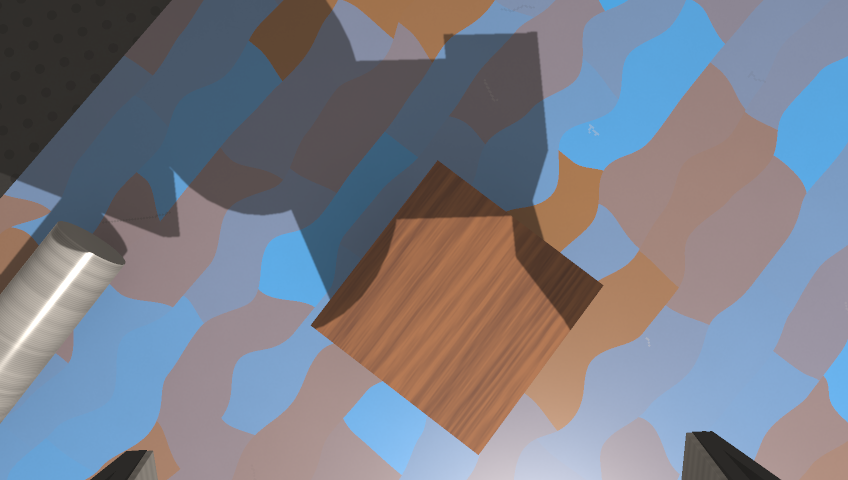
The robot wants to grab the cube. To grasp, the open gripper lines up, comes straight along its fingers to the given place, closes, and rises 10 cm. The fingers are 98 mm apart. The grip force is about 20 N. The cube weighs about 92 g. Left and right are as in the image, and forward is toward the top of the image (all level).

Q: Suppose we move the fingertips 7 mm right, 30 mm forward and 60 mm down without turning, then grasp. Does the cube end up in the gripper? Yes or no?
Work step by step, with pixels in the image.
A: Open fingertips: (273, 312) and (617, 301)
Their height above the table: 35 mm
Way in: clear.
The fingers overlap it by 23 mm from their tips.
Width at the pads: 74 mm
Once gripped, the pads press on it head-on.
Weight: about 92 g
Center of mass: (451, 302)
The pads can hold that.
Answer: Yes
